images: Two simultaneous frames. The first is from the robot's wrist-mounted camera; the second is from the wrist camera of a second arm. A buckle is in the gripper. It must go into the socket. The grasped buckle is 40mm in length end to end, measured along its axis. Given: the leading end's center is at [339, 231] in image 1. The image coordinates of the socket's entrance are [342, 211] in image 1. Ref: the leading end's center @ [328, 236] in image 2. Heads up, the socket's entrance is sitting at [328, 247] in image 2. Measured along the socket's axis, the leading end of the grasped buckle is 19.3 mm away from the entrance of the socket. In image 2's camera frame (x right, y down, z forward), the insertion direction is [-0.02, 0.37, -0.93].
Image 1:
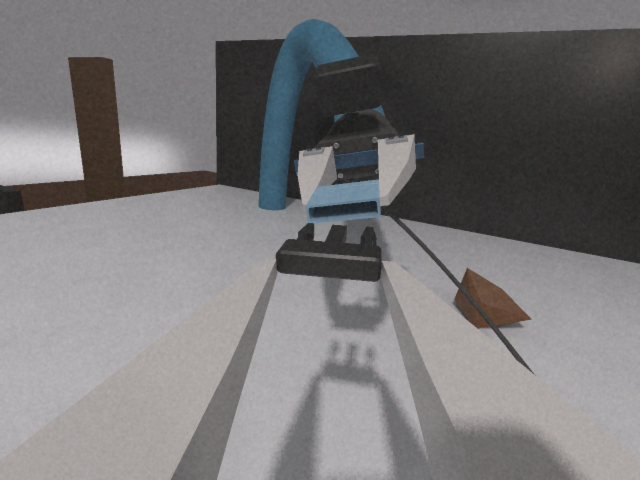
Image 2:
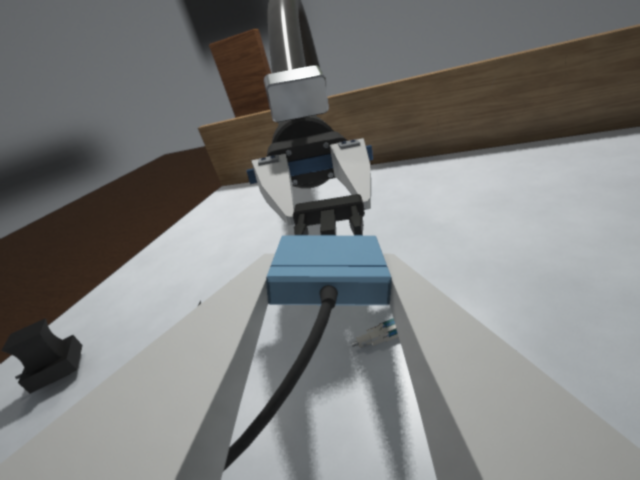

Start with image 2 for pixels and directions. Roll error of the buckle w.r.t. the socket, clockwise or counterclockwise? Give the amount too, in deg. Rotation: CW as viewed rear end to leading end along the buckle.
9° clockwise
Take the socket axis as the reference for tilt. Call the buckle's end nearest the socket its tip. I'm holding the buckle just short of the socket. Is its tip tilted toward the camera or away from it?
Away from the camera.
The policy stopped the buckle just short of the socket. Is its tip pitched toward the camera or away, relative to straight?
Its tip is pitched away from the camera.
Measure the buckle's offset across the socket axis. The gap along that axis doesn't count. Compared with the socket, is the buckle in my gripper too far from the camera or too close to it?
It's too far from the camera.
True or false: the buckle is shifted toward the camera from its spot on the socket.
False
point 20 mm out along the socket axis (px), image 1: [338, 226]
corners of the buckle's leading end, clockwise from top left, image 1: [307, 222], [373, 226], [372, 240], [307, 235]
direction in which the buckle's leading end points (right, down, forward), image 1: [0.17, -0.35, 0.92]
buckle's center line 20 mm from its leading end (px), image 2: [328, 219]
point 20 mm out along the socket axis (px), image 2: [328, 230]
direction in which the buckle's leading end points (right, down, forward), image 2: [-0.02, 0.46, -0.89]
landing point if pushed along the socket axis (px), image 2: [328, 253]
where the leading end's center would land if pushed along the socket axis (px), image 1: [343, 216]
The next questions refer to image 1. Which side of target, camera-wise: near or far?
Far.
